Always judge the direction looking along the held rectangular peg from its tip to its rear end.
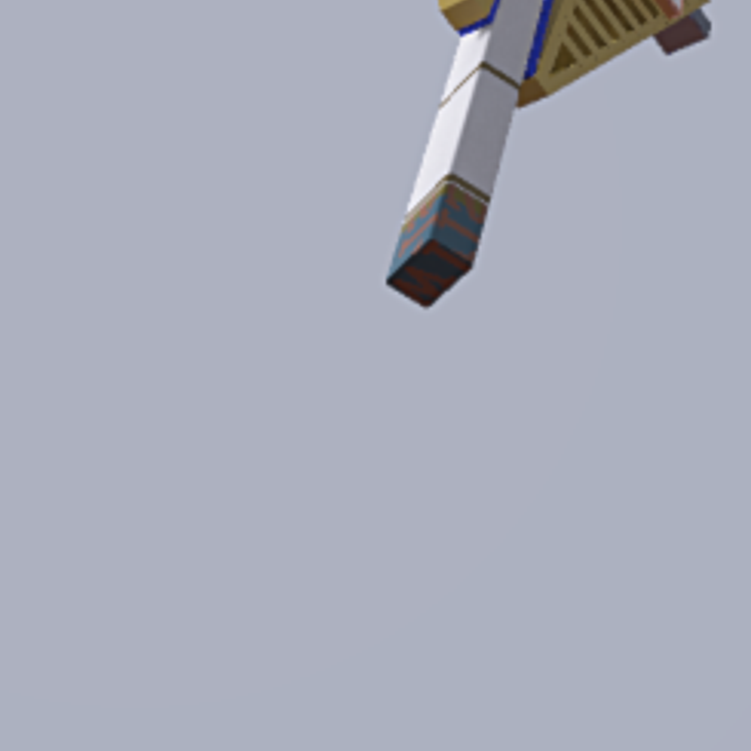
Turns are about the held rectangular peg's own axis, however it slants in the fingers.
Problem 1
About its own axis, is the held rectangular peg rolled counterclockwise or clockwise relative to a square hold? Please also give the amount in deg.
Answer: 21° counterclockwise

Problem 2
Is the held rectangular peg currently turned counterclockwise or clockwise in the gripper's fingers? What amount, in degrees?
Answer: 21° counterclockwise

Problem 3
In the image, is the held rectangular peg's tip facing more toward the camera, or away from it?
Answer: toward
